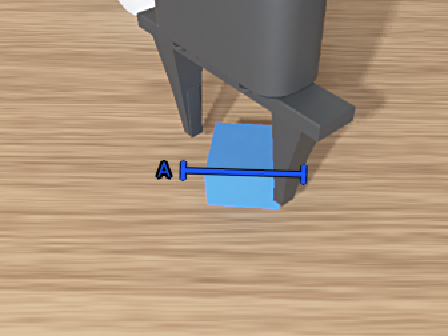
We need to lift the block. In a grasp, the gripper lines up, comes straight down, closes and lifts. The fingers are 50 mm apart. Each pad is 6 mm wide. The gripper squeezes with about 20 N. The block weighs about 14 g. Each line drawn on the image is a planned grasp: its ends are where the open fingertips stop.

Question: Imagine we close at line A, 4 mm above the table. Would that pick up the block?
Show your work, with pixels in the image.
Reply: Open fingertips: (183, 170) and (303, 174)
Way in: clear.
The fingers overlap it by 13 mm from their tips.
Width at the pads: 28 mm
Once gripped, the pads press on it head-on.
Weight: about 14 g
Center of mass: (246, 164), 0 mm horizontally from the middle of where it's gripped
The pads can hold that.
Answer: Yes.
